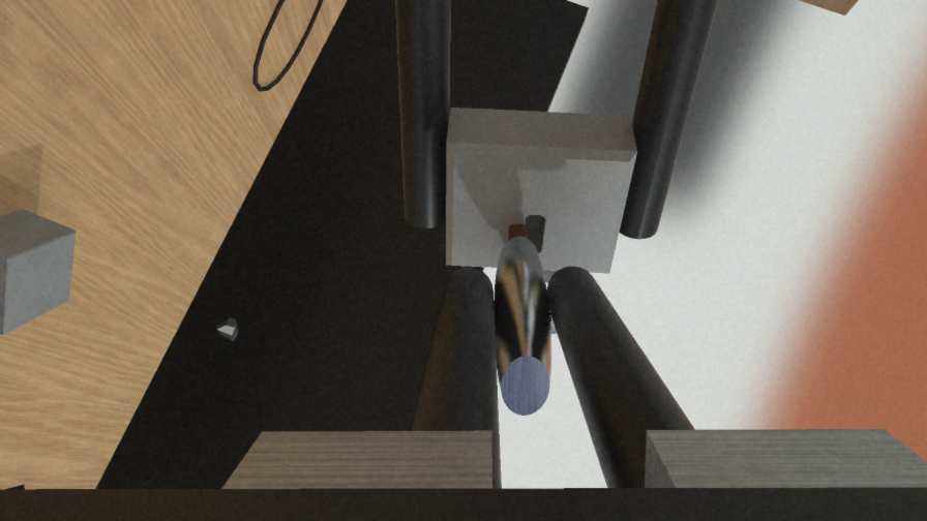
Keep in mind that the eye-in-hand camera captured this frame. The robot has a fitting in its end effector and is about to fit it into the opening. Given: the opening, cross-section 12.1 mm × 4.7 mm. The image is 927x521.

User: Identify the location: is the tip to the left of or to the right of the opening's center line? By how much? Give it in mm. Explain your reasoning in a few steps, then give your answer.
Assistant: Tip at [517, 241], opening at [533, 234]
Gap along the axis ≈ 0.9 mm
Pushed straight in, it lands at [517, 238]
Its miss has a component of 16.5 px left
Scale that way ≈ 4.17 px/mm
Offset = 16.5 / 4.17 = 4.0 mm
So: Left, 4.0 mm

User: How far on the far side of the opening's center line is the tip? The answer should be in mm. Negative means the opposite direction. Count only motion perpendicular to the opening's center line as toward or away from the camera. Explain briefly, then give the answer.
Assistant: Tip at [517, 241], opening at [533, 234]
Gap along the axis ≈ 0.9 mm
Pushed straight in, it lands at [517, 238]
Its miss has a component of 3.5 px to the far side
Scale that way ≈ 3.1 px/mm
Offset = 3.5 / 3.1 = 1.1 mm
So: +1.1

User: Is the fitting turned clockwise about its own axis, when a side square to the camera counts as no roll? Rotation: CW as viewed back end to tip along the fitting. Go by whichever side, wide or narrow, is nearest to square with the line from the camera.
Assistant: Yes

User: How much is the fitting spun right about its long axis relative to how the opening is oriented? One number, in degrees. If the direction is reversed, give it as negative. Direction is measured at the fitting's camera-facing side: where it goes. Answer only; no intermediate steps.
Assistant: -3

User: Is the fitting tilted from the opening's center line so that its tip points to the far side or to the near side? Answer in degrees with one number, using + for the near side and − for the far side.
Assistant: +1

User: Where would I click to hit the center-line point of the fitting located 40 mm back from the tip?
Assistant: [524, 376]

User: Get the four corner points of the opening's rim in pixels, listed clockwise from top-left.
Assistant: [525, 215], [545, 216], [540, 253], [521, 252]

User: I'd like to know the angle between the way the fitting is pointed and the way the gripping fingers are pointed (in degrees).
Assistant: 33°

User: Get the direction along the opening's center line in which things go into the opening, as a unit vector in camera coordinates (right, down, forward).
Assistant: [0.05, -0.69, 0.72]

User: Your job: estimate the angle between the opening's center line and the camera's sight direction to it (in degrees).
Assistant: 42°
